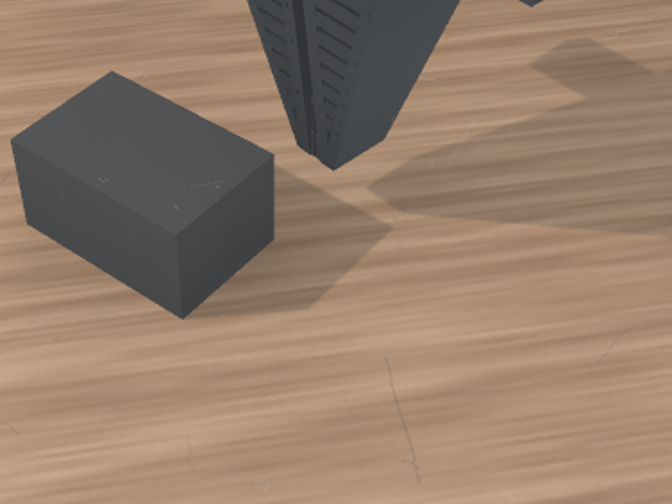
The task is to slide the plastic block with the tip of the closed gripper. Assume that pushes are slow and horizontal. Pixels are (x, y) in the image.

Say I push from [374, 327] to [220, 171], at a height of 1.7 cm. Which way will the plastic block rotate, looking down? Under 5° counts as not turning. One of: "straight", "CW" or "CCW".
CCW
